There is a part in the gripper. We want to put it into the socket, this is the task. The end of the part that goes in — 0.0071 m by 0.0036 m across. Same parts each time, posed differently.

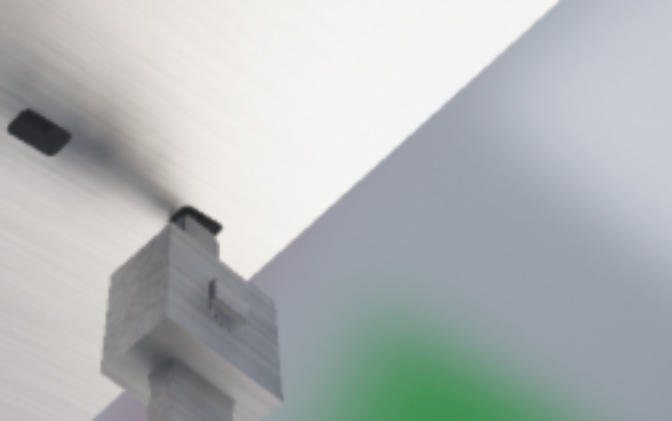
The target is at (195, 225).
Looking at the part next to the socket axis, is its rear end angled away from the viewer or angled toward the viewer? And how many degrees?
toward, 11°
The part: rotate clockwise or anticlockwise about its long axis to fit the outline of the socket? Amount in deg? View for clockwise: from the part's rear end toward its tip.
0°
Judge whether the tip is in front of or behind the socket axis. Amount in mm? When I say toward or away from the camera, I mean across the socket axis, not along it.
0 mm

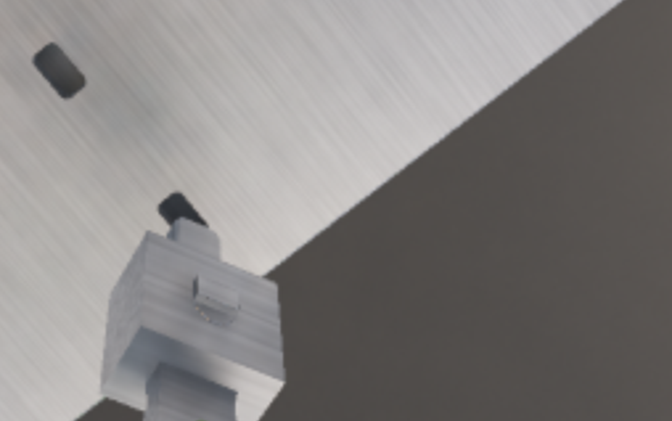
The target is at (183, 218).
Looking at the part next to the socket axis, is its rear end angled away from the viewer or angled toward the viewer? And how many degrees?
away, 19°
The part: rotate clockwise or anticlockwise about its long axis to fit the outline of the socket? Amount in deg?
clockwise, 25°
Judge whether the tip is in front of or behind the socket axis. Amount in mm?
in front, 1 mm

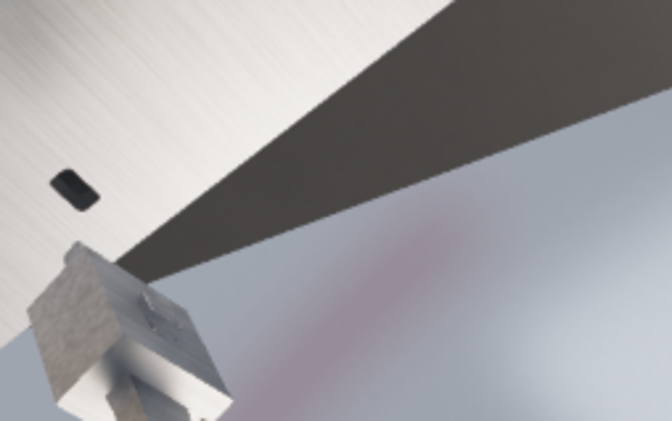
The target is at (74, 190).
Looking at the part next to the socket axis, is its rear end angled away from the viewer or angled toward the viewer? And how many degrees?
toward, 1°
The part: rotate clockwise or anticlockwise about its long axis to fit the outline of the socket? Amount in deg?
clockwise, 6°
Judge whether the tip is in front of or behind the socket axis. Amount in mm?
in front, 2 mm

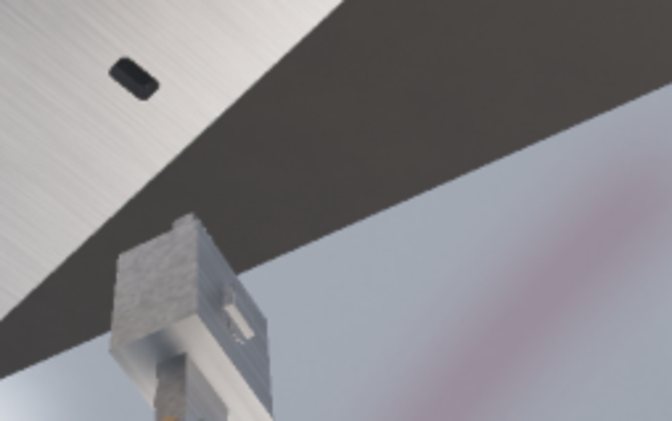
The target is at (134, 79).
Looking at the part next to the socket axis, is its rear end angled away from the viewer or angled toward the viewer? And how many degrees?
0°
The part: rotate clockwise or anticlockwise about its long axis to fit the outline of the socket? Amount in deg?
anticlockwise, 17°
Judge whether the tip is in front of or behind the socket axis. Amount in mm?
behind, 8 mm

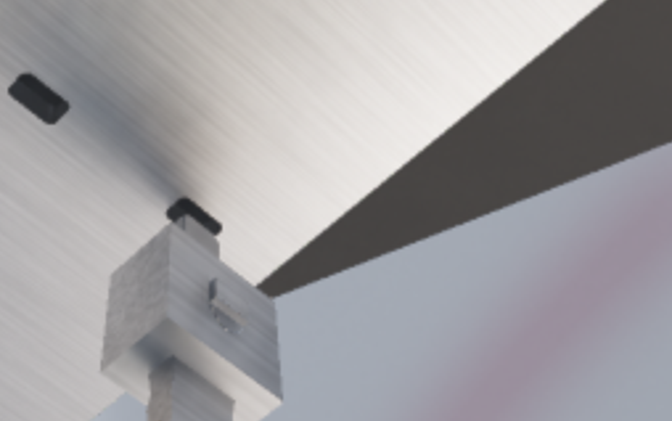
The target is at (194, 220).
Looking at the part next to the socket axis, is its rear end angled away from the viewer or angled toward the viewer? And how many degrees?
0°
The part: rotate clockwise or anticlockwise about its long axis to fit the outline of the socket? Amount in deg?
0°
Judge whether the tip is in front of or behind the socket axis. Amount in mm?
0 mm

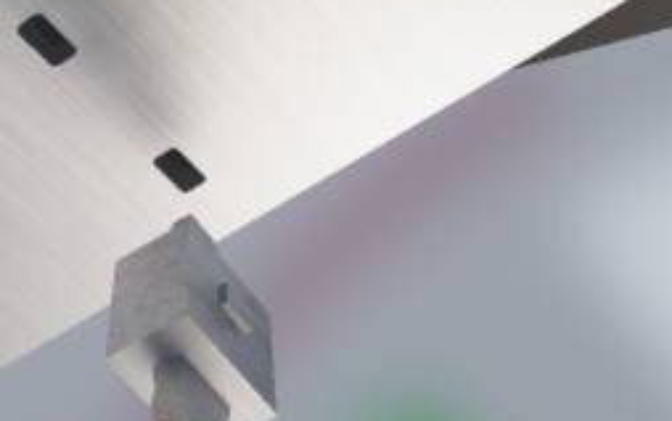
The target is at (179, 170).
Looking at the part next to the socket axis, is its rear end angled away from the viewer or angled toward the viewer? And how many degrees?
toward, 7°
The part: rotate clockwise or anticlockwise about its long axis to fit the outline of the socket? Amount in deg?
anticlockwise, 3°
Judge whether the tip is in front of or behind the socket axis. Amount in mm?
behind, 3 mm

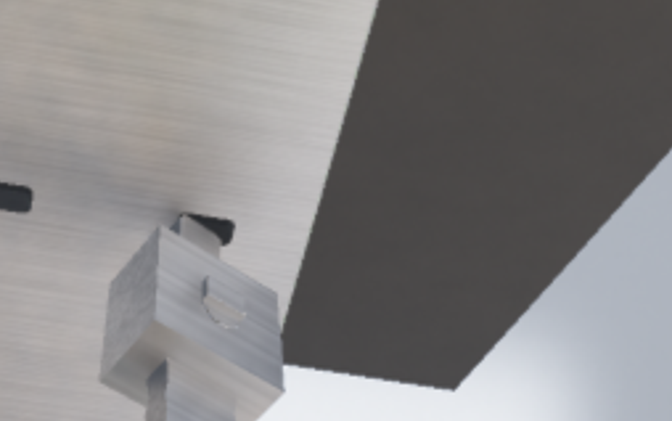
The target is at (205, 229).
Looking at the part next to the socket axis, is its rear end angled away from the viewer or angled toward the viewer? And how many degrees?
0°
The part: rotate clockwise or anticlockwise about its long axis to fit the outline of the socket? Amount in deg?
anticlockwise, 25°
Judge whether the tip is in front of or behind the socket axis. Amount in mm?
0 mm

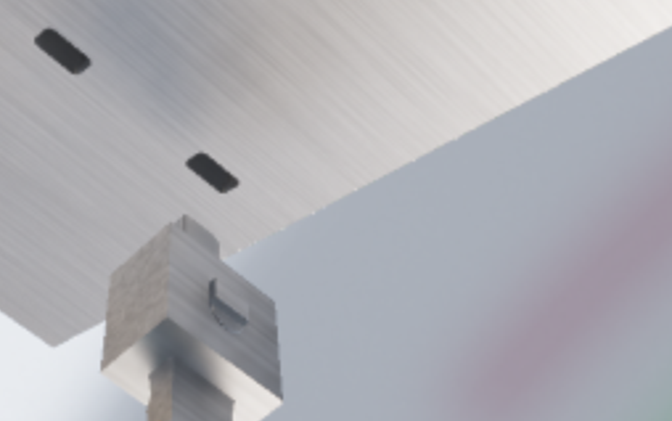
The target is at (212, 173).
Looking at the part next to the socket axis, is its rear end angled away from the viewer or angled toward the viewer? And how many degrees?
toward, 18°
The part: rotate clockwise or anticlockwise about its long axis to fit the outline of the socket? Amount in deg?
0°
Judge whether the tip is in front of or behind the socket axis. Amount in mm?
0 mm
